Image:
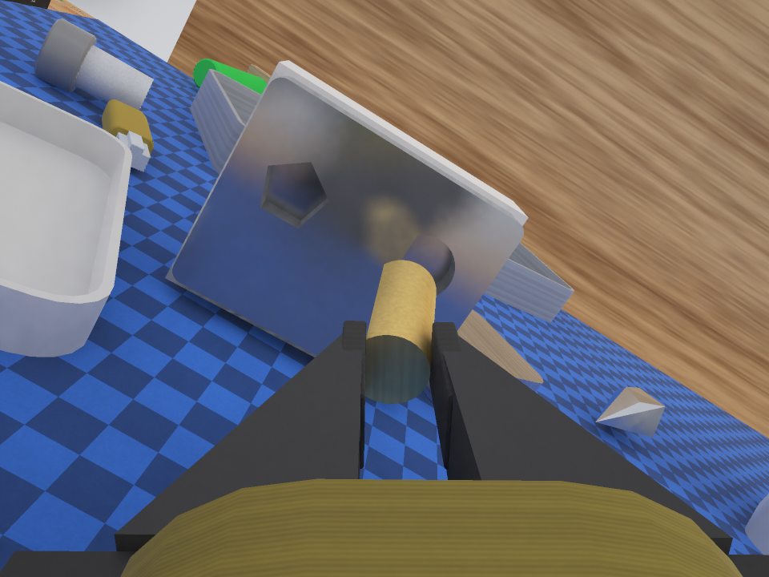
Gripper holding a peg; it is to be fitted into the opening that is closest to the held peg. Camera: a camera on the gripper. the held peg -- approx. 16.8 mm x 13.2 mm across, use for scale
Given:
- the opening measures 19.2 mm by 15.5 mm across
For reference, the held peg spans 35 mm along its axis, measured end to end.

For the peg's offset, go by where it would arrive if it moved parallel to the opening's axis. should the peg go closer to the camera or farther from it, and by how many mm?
farther from the camera, 2.3 mm
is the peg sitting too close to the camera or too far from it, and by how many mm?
too close to the camera, 2.3 mm
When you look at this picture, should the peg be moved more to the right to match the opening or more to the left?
right
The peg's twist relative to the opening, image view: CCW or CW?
CCW
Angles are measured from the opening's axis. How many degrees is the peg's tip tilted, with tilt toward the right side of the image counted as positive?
8°
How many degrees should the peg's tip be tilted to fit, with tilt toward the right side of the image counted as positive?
-8°
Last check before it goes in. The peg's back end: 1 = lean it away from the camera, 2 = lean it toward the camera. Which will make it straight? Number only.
2
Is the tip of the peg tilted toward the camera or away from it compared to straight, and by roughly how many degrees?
Toward the camera, 6°
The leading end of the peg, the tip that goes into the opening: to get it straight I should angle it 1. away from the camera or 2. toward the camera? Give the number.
1
